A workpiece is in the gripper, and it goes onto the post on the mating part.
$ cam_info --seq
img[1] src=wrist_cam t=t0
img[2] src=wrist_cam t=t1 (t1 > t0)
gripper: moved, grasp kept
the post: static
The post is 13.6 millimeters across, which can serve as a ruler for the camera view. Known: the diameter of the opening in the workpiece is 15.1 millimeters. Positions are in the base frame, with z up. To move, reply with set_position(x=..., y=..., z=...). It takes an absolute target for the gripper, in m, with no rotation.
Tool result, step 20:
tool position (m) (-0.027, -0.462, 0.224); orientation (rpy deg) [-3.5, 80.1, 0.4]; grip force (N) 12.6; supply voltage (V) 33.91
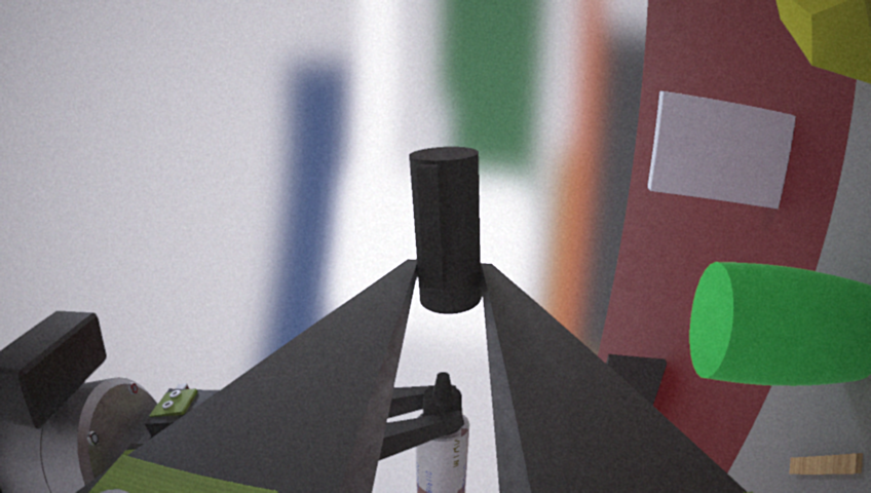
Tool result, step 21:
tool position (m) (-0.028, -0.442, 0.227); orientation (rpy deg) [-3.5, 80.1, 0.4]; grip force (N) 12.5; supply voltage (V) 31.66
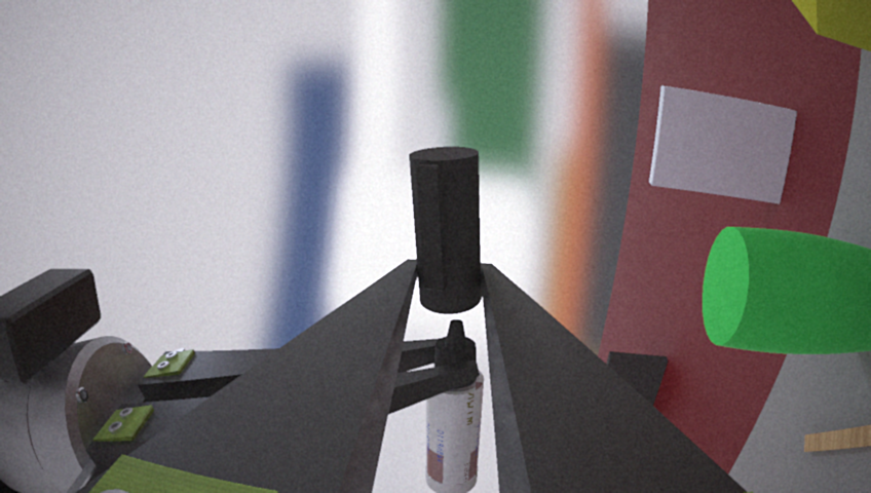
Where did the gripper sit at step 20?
(-0.027, -0.462, 0.224)

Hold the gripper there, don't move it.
set_position(x=-0.028, y=-0.442, z=0.227)
